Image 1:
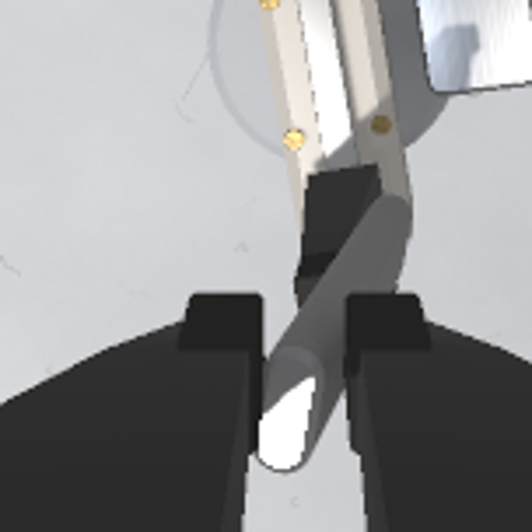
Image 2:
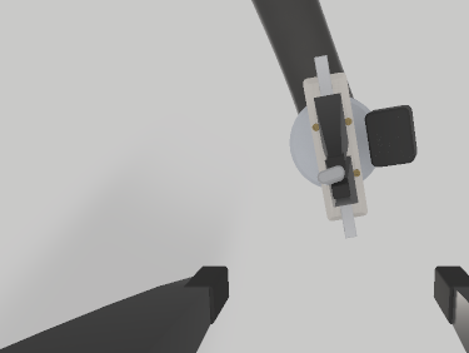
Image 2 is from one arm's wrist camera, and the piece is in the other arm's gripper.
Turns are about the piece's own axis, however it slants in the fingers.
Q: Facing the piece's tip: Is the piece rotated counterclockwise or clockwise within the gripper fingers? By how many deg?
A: 9° counterclockwise
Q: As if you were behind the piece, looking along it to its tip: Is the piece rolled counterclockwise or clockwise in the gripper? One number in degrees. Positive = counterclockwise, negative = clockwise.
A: -9
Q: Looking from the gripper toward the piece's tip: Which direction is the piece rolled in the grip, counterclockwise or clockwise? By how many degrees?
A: 9° clockwise
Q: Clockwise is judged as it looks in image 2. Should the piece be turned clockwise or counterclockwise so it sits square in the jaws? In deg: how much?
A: 9° clockwise
